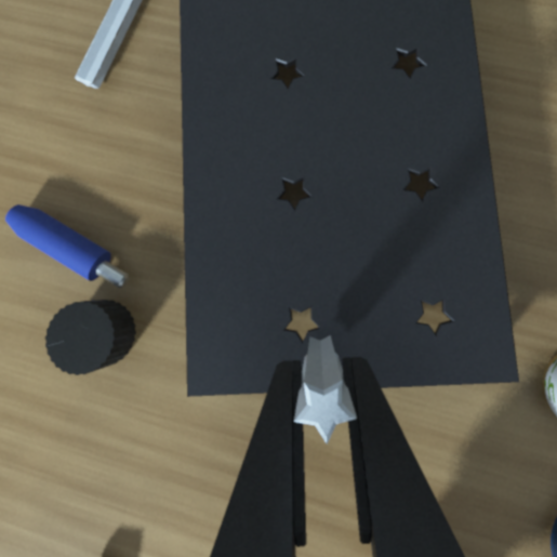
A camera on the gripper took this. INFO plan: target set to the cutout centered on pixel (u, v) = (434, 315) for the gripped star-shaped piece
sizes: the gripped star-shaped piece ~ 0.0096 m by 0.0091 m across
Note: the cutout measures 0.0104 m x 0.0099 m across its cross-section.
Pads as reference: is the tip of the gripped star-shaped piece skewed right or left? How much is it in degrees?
0°
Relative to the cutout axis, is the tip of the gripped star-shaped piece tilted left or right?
left
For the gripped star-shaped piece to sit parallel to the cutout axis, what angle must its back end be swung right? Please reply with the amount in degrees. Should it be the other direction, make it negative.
-3
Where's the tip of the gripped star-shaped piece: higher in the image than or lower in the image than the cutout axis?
lower
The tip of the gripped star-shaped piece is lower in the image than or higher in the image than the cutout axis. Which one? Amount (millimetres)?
9.4 mm lower
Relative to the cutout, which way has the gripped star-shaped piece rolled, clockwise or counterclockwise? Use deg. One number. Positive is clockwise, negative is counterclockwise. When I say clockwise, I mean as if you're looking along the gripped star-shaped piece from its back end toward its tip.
0
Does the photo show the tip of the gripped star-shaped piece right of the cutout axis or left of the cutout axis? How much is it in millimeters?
33.6 mm left
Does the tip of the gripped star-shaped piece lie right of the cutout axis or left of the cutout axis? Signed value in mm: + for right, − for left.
-33.6
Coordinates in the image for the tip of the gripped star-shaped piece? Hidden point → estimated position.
(321, 350)
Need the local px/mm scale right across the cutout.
3.4
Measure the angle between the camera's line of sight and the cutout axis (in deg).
10
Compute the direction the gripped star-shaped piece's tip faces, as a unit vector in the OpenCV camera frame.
[0.04, 0.18, 0.98]
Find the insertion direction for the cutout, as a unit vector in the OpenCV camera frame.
[0.08, 0.18, 0.98]
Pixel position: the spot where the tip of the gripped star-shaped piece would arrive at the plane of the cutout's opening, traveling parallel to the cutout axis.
(321, 347)
